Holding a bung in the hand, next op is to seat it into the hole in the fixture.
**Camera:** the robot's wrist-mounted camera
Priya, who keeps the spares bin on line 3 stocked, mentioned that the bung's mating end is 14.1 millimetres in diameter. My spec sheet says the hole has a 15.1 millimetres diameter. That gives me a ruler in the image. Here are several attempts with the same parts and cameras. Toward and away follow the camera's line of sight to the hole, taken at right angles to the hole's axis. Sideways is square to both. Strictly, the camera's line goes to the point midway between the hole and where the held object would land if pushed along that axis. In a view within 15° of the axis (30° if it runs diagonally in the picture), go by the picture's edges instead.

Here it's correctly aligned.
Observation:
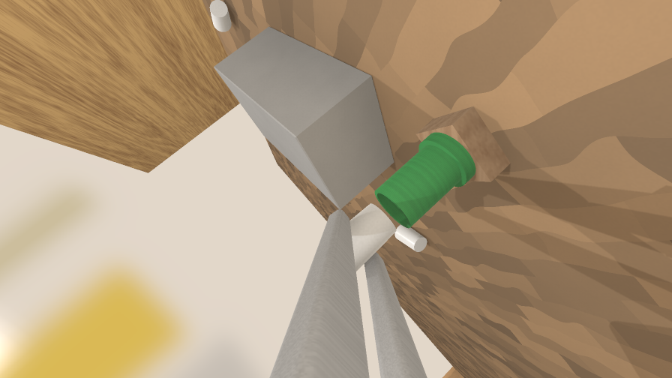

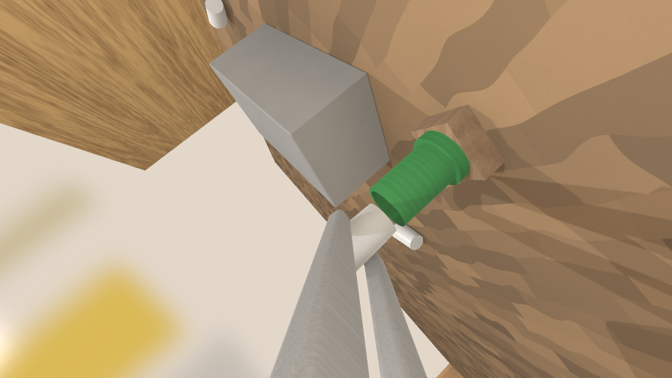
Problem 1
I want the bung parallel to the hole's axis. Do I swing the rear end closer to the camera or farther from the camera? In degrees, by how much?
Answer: 0 deg

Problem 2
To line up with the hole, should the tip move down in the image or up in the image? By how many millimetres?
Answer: up, 1.8 mm
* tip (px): (382, 217)
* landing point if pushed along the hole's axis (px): (389, 211)
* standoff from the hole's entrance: 3.3 mm

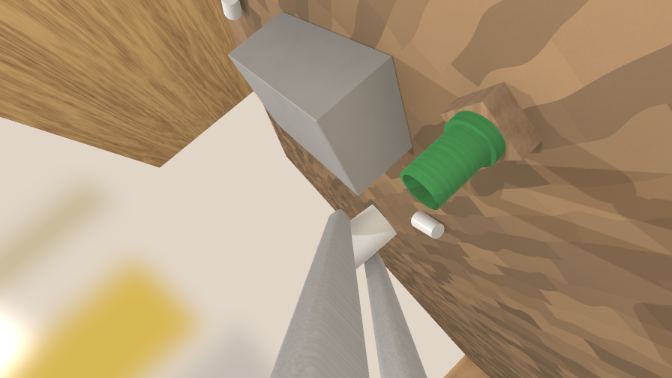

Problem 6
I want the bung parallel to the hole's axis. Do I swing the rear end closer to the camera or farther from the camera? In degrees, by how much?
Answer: closer, 5 deg

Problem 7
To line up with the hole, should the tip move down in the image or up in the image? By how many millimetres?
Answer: down, 1.0 mm
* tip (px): (384, 219)
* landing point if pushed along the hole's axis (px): (415, 189)
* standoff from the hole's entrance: 15.3 mm

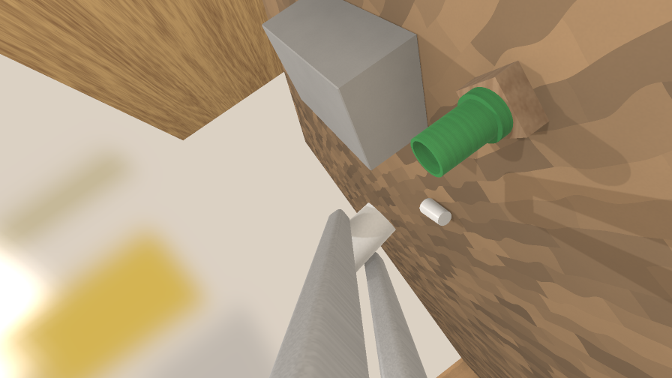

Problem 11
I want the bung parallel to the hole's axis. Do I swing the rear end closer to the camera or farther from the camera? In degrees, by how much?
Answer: closer, 3 deg

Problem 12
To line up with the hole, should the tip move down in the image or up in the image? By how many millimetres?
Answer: up, 7.4 mm
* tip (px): (381, 216)
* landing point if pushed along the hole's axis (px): (442, 171)
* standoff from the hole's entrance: 26.9 mm

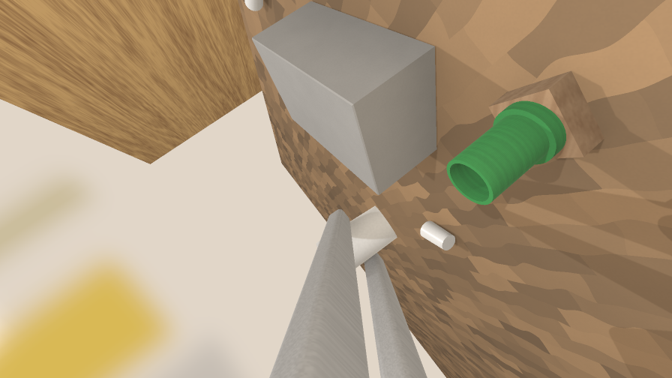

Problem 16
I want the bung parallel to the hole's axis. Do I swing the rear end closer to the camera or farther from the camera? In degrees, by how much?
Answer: closer, 9 deg

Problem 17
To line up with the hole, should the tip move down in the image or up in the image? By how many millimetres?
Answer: down, 7.3 mm
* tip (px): (385, 221)
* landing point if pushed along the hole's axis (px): (440, 177)
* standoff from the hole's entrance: 25.9 mm

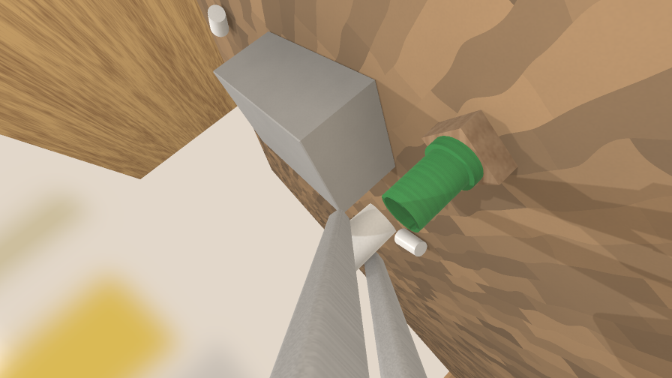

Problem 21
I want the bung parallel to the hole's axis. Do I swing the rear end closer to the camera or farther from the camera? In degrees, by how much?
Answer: closer, 7 deg

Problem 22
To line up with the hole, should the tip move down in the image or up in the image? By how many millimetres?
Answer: down, 3.0 mm
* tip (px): (382, 217)
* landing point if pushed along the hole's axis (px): (393, 207)
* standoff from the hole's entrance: 5.4 mm

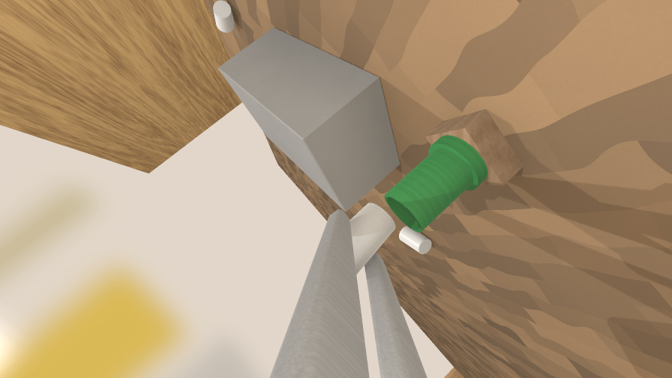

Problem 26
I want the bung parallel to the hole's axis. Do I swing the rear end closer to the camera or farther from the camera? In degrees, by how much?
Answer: farther, 9 deg

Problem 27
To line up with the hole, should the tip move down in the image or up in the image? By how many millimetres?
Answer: down, 4.2 mm
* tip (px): (380, 216)
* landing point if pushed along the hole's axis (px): (392, 206)
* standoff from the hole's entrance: 5.7 mm

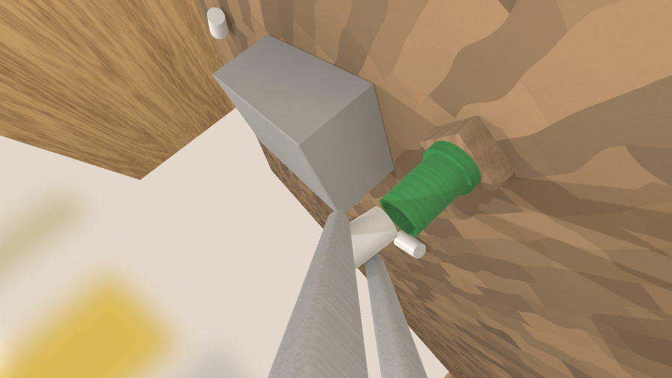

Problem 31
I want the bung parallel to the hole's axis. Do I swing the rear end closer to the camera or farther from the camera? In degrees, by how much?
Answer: farther, 4 deg

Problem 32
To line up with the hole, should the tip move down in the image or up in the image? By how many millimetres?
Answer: down, 1.9 mm
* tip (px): (385, 222)
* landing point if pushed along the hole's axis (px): (393, 214)
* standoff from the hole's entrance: 3.8 mm
